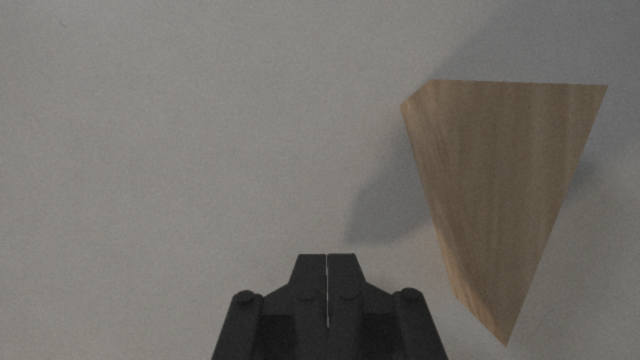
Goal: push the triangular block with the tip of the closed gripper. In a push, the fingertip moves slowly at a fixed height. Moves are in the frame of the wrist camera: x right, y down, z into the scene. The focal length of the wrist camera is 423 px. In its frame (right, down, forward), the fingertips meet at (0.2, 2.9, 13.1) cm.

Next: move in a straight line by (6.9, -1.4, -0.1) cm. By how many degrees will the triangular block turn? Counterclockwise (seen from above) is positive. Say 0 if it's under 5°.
61
